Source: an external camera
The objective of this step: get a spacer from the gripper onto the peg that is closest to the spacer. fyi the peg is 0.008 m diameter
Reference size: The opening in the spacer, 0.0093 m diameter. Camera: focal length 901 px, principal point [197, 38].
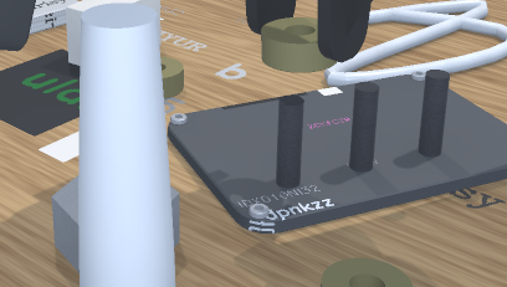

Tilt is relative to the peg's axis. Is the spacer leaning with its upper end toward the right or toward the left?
Its upper end is leaning toward the left.

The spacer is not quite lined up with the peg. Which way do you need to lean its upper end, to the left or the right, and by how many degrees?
To the right, 2°

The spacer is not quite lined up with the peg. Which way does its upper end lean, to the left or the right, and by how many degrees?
To the left, 2°

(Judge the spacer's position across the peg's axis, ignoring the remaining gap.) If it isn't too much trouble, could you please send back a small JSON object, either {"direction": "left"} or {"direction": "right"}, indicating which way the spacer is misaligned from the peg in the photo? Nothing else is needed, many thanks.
{"direction": "right"}

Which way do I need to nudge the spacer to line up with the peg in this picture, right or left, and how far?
Left, 2 mm

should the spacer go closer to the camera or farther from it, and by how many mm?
closer to the camera, 3 mm

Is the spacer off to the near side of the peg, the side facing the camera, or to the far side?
far
